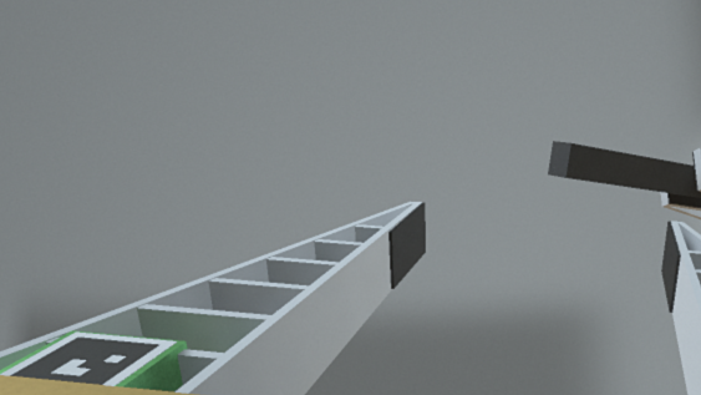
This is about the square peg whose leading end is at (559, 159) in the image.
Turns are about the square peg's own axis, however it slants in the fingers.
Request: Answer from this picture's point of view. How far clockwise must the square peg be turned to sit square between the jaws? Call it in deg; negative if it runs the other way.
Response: -25
